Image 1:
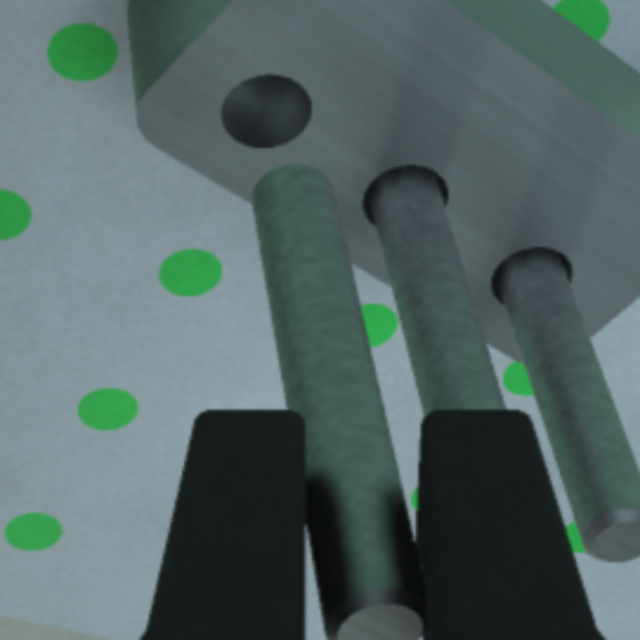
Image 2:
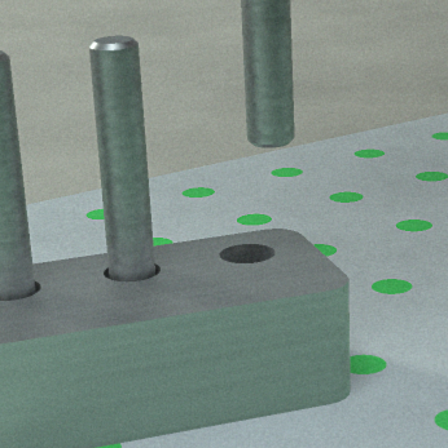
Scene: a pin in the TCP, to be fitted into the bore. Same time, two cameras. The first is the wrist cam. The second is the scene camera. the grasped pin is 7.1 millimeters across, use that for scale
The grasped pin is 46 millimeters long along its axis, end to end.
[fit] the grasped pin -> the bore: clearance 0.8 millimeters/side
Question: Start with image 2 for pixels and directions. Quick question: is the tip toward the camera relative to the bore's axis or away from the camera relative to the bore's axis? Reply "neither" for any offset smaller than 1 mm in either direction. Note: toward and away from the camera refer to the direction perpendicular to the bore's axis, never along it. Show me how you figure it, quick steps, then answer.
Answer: Image 2: tip at (271, 142), bore at (247, 253)
Image 1: tip at (291, 190), bore at (266, 112)
Let g be the gap along the axis, d the offset away from image 2's camera, and s the offset to the right in image 2
s ≈ 4.3 mm
In image 2 it looks 16.4 mm out along the axis: 0.94 g + 0.35 d = 16.4
In image 1 it looks 0.9 mm across the axis (right is positive): -0.92 d - 0.4 s = 0.9
Solving: g = 18.5 mm, d = -2.8 mm
Answer: toward
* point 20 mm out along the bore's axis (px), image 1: (292, 247)
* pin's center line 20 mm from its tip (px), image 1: (324, 353)
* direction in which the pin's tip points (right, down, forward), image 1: [-0.13, -0.59, 0.80]
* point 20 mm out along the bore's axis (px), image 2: (241, 129)
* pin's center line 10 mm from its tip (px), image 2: (268, 76)
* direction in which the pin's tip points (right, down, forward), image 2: [0.05, 0.92, 0.38]
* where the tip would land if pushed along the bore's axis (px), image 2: (275, 258)
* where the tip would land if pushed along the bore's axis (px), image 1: (267, 68)
